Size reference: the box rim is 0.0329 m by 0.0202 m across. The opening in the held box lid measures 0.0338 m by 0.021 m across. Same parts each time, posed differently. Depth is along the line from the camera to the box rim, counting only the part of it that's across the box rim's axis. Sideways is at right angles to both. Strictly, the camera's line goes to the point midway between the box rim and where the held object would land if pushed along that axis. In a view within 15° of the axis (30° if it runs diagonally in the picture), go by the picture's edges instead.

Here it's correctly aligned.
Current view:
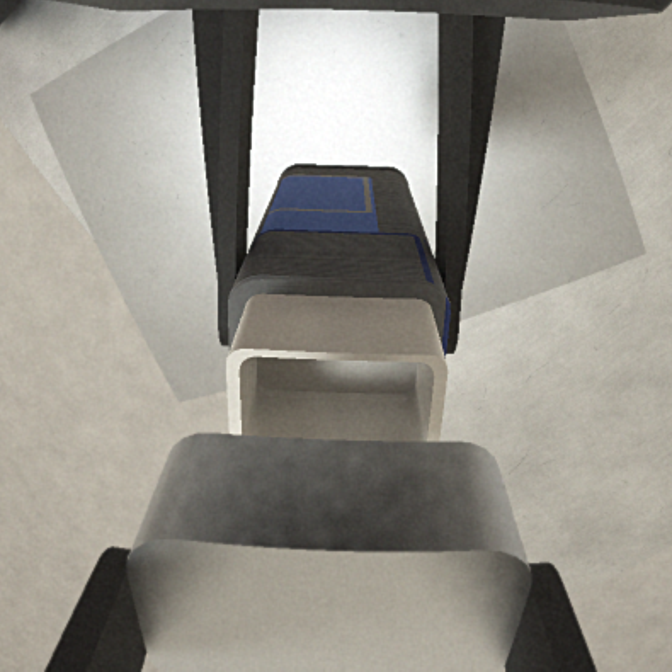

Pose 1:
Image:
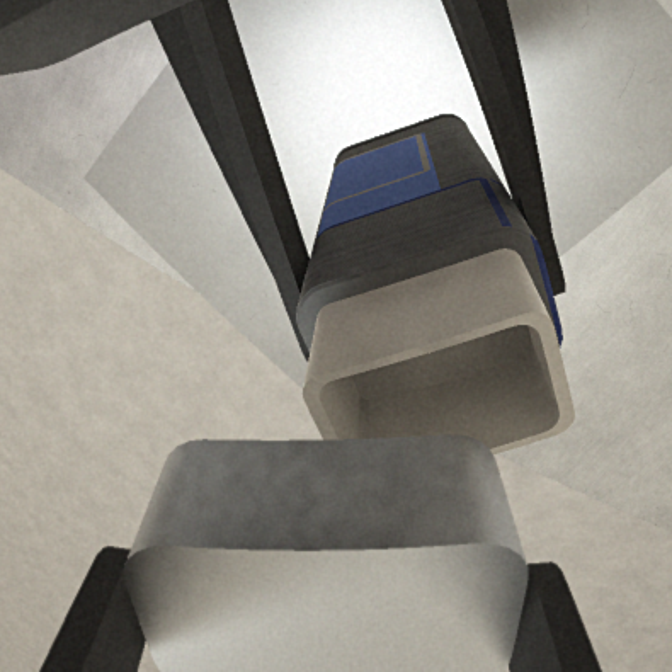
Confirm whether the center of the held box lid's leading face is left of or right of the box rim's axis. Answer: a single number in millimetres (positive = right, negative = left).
-13.8

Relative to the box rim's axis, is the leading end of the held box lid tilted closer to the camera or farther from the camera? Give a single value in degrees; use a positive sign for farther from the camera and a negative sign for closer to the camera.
2.5

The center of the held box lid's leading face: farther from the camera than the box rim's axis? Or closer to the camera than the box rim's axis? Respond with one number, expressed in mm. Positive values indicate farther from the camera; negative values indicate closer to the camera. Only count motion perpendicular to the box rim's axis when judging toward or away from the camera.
7.7

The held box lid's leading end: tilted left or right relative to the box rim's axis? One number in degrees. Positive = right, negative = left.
-2.8
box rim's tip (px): [442, 409]
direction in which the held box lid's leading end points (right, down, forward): [0.02, -0.24, 0.97]

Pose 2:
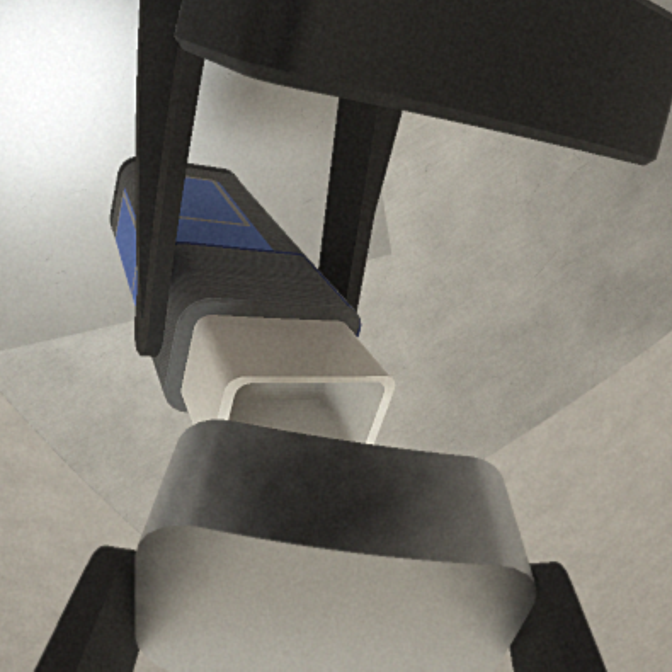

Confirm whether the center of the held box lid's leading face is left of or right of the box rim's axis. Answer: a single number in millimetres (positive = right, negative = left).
-4.2

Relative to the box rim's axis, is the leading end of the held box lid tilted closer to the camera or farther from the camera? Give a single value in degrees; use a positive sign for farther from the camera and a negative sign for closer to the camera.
16.1

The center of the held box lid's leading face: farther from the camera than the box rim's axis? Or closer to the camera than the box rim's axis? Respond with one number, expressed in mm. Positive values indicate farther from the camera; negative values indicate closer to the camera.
-18.2

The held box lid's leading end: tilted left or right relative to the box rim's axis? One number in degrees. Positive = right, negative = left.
20.9
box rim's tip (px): [304, 423]
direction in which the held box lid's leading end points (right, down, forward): [0.02, -0.24, 0.97]

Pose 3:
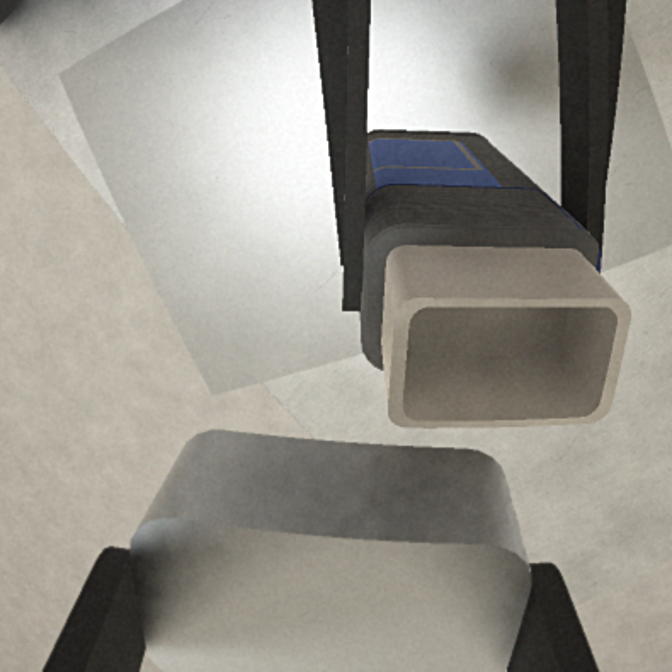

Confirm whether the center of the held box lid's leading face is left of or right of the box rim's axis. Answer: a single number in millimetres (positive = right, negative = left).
-25.3

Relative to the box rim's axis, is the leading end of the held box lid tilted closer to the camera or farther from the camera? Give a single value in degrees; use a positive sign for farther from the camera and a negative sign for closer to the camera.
6.1

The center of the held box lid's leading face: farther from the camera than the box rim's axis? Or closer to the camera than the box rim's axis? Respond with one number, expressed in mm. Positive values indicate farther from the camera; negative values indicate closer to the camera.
8.0

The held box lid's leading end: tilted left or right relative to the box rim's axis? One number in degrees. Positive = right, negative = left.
2.2
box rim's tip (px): [511, 366]
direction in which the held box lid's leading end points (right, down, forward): [0.08, -0.14, 0.99]

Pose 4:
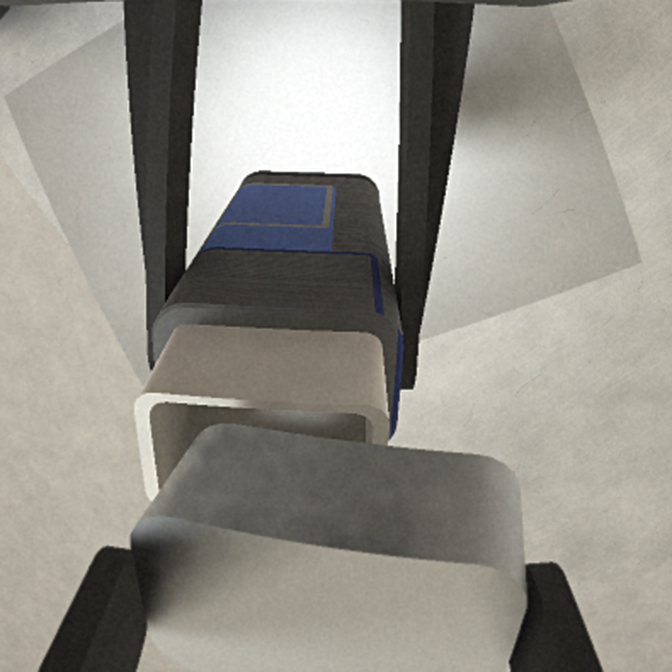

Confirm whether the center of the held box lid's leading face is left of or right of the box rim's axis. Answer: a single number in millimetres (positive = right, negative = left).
11.7

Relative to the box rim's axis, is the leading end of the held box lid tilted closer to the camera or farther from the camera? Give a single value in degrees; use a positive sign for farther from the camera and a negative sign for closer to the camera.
0.7

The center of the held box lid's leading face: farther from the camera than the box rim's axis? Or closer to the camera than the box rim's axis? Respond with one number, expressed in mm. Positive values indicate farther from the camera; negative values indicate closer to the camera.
0.5

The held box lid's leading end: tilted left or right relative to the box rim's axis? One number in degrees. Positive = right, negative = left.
9.9
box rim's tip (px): [260, 463]
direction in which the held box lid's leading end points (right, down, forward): [0.19, -0.21, 0.96]

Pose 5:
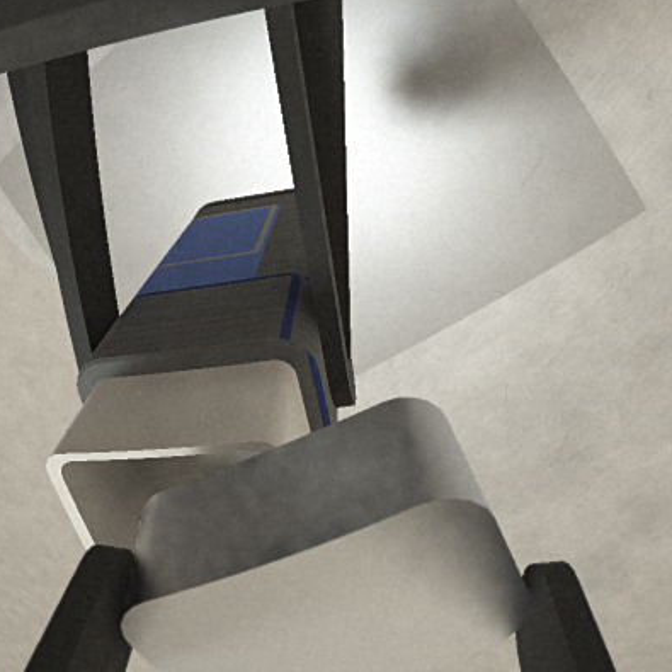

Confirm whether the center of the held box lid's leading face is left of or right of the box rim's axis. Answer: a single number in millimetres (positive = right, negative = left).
17.8

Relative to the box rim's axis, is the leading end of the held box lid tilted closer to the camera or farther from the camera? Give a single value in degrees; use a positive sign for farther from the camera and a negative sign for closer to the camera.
2.0

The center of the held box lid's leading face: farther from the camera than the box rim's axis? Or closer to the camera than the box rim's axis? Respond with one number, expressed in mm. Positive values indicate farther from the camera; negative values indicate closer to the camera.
-7.6

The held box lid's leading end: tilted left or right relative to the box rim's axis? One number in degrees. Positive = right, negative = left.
-7.5
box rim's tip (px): [174, 509]
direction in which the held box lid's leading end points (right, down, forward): [-0.11, -0.23, 0.97]
